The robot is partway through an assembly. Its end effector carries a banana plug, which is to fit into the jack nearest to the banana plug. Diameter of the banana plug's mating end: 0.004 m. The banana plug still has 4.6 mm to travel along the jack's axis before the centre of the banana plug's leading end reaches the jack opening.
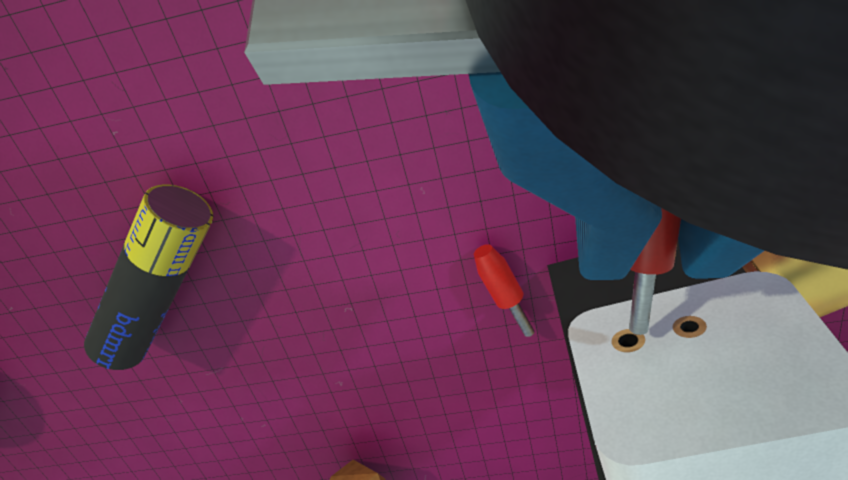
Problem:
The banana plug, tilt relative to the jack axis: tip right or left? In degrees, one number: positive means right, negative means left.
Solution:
-15
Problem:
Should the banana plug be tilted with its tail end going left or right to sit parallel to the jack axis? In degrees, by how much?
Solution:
Left, 15°
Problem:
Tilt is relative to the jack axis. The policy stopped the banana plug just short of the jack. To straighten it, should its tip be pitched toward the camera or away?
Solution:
Its tip should be pitched away from the camera.
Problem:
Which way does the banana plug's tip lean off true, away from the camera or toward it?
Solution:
Toward
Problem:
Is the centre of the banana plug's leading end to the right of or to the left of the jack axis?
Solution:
Right
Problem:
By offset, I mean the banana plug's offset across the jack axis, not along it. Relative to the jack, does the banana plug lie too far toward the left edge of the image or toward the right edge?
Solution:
It lies too far toward the right edge.
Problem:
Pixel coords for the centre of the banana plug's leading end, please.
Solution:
(638, 331)
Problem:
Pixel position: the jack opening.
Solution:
(628, 340)
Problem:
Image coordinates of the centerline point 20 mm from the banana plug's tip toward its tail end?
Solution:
(648, 252)
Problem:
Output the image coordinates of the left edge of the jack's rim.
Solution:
(618, 342)
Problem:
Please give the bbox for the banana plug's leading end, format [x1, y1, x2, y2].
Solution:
[631, 327, 644, 335]
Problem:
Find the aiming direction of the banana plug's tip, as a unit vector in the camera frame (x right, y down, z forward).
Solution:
[0.07, 0.87, 0.49]
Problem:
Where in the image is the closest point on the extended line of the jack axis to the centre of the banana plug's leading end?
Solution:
(624, 325)
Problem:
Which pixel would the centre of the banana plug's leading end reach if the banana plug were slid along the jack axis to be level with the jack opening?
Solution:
(641, 345)
